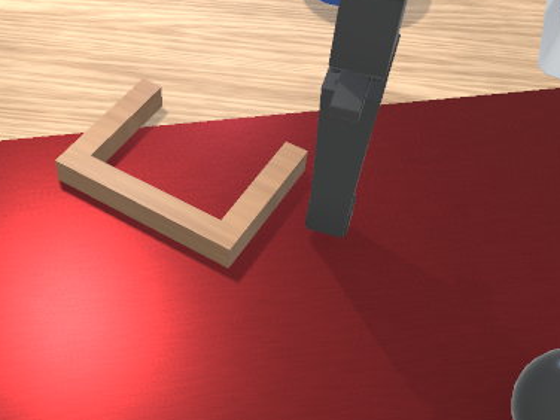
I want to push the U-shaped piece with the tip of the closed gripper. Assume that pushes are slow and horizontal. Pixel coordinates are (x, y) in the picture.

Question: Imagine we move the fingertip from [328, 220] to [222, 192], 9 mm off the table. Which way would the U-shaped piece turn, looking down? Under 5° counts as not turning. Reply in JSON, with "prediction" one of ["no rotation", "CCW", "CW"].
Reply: {"prediction": "no rotation"}
